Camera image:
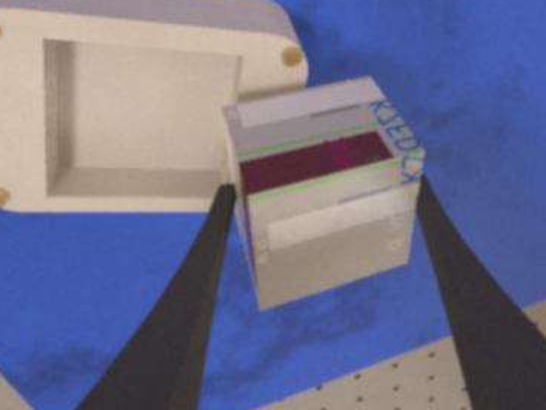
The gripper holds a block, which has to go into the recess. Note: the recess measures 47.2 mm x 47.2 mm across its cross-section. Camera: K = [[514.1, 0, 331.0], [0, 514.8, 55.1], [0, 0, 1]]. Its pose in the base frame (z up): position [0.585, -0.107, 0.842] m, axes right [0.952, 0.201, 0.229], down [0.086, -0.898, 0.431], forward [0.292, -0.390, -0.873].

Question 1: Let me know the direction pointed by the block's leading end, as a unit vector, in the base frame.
[-0.14, 0.08, -0.99]
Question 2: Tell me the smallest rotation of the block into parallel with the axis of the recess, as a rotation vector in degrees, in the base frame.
[-5, -8, 0]
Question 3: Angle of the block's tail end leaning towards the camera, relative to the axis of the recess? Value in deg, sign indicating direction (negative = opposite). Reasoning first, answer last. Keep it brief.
Leading end at (299, 147)
30 mm back along its center line: (337, 230)
If it were straight, that would be at (322, 223)
The difference has a component of 10.4 px away from the camera
At about 3.25 px/mm, that's 10.4 / 3.25 = 3.2 mm
Its tail end leans asin(3.2 / 30) = 6° that way, so its leading end points towards the camera
Answer: -6
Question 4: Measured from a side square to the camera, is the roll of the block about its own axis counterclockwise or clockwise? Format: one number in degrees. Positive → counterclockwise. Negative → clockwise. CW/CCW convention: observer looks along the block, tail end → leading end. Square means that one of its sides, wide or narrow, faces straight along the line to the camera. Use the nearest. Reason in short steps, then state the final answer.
Across its leading end, its midline runs from (228, 163) to (365, 131)
Square to the camera, that would run from (233, 178) to (363, 117)
So it's rolled about 17° clockwise
Answer: -17
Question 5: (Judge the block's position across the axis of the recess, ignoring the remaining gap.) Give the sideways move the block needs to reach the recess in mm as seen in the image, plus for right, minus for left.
-41.3 mm
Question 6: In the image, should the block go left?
Yes
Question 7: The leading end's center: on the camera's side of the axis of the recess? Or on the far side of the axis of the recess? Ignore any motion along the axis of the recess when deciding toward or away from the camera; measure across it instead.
Far side
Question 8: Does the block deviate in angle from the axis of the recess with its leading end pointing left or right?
Left
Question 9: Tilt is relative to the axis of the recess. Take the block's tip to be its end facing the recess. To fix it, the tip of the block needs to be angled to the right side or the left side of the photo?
It needs to be angled to the right side.
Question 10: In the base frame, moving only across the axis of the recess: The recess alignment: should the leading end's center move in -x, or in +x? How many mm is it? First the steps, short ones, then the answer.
Move right ≈ -41.3 mm, along [0.98, 0.18, 0.00]
Move away from the camera ≈ -8.1 mm, along [0.18, -0.98, 0.00]
x: -41.3 × 0.98 + -8.1 × 0.18 = -41.9 mm
Answer: 41.9 mm -x
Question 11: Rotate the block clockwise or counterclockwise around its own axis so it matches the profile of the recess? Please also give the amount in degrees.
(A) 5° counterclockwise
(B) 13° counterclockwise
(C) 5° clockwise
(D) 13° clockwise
D
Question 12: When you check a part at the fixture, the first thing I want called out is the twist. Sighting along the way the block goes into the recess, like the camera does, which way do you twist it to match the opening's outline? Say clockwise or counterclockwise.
clockwise
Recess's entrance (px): (143, 127)
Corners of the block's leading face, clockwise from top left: (221, 105), (369, 75), (362, 180), (235, 214)
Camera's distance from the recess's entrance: 14.7 cm
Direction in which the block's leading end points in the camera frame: [-0.34, -0.51, 0.79]
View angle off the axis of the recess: 33°
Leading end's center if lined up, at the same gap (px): (141, 140)
